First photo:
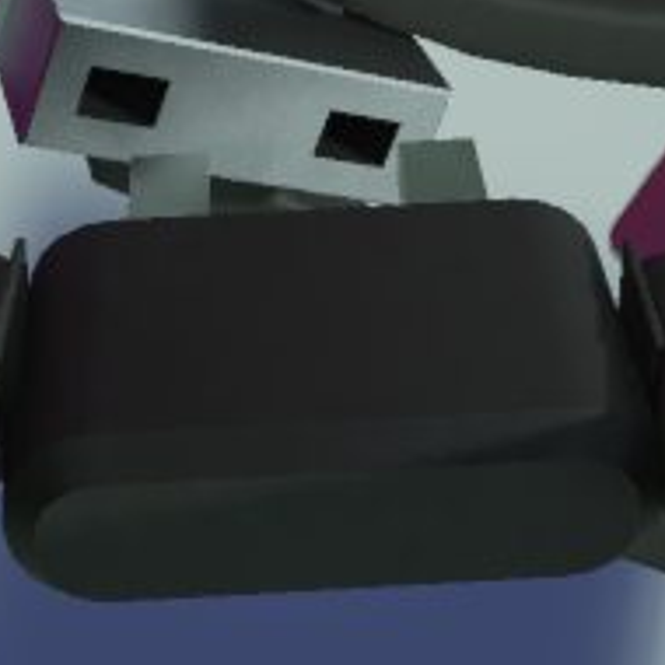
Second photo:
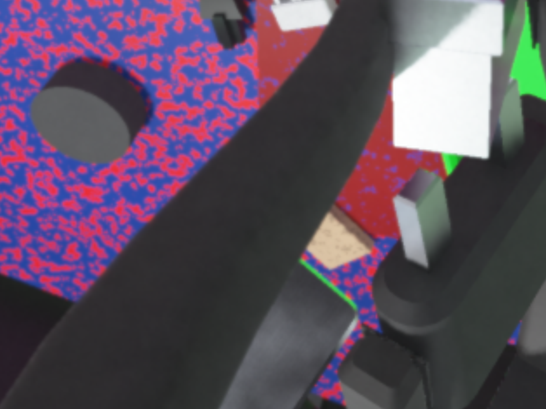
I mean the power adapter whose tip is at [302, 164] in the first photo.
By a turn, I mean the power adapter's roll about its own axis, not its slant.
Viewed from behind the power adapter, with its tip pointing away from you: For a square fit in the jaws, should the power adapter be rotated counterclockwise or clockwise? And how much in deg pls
clockwise, 1.5 degrees

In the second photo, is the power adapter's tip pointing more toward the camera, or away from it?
toward

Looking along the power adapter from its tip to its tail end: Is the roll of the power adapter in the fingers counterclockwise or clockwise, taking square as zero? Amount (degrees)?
clockwise, 1.5 degrees

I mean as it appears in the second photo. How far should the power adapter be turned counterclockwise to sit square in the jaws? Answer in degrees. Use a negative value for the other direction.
1.5
